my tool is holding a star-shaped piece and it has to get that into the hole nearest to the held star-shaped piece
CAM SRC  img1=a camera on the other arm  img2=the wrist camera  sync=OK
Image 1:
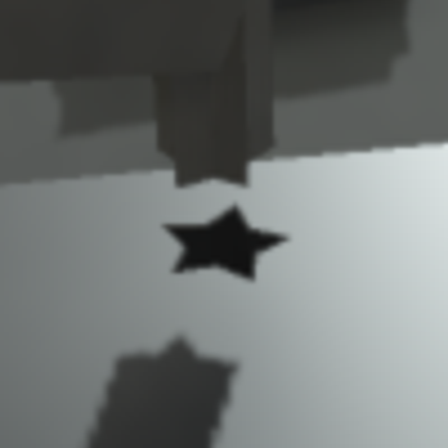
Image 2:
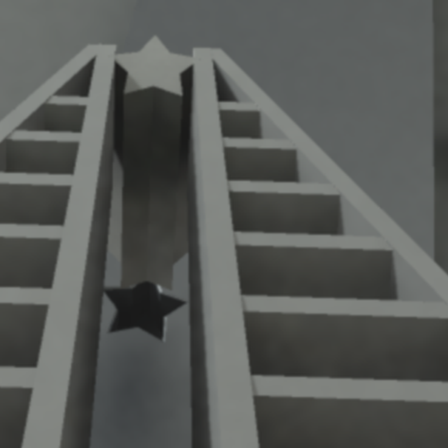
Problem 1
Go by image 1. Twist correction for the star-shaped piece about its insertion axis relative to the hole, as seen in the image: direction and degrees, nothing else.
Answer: clockwise 8°
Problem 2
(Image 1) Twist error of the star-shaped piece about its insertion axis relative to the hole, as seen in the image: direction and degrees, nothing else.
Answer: counterclockwise 8°
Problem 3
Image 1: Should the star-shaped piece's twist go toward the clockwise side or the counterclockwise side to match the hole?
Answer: clockwise
